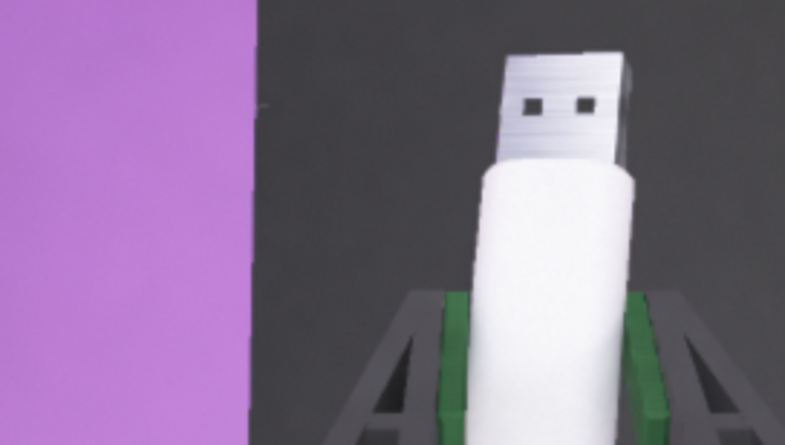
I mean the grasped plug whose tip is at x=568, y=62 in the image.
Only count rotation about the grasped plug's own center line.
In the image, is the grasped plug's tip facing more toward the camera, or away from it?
Away
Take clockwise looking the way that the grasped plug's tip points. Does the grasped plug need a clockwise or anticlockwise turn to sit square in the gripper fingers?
Clockwise
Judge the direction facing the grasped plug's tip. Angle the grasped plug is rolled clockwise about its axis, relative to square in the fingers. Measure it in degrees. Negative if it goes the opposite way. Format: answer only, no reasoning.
+15.5
